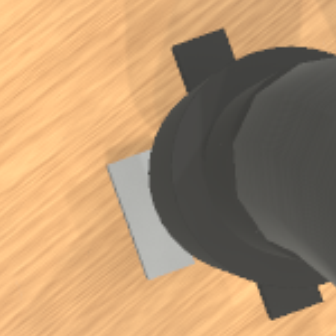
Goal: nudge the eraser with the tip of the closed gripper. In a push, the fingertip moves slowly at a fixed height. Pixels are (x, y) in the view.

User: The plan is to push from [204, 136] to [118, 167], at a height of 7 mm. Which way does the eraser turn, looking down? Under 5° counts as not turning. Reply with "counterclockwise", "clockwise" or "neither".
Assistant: counterclockwise

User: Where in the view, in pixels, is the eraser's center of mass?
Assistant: [149, 213]

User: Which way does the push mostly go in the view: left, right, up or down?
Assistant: left
